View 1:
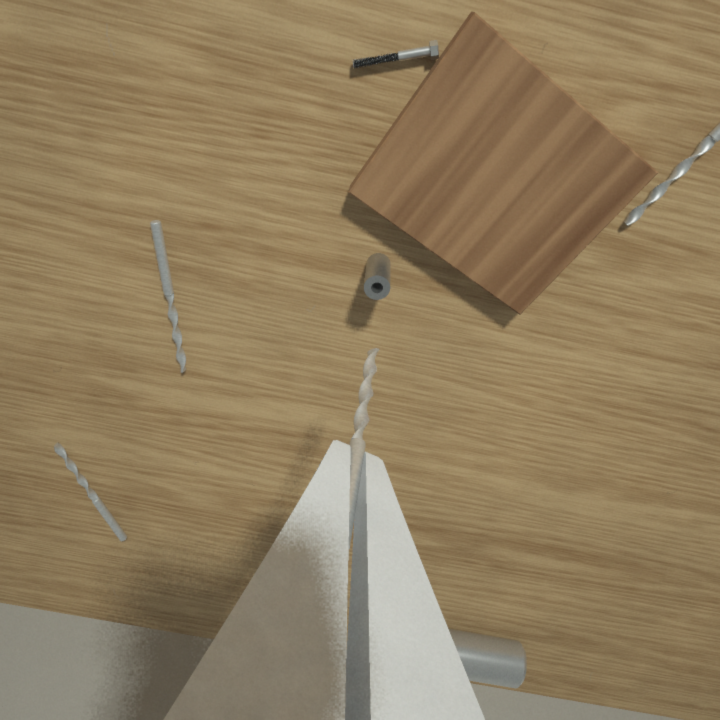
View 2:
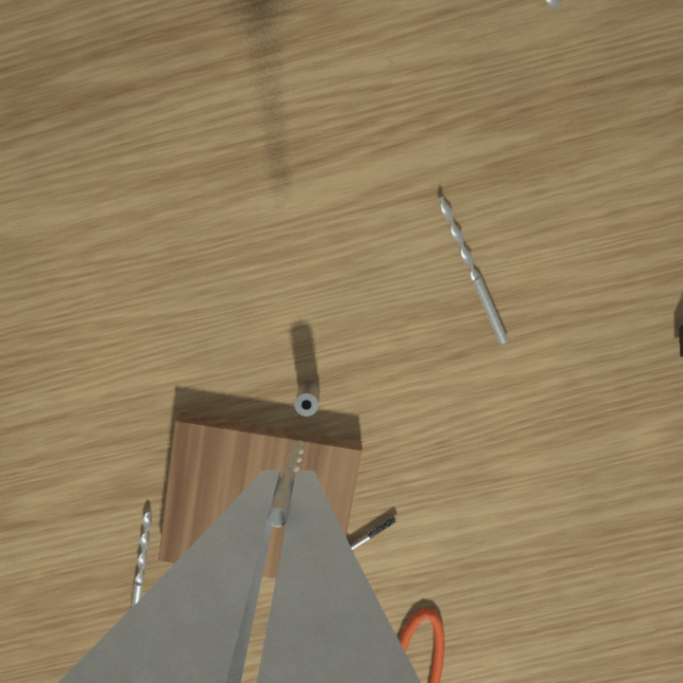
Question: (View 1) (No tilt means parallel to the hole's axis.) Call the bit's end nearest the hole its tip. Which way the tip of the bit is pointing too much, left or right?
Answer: It points too much to the right.

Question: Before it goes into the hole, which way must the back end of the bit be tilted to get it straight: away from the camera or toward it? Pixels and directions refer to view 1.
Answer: The back end must be tilted 8° toward the camera.

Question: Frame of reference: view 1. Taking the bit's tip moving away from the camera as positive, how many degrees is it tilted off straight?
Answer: -8°
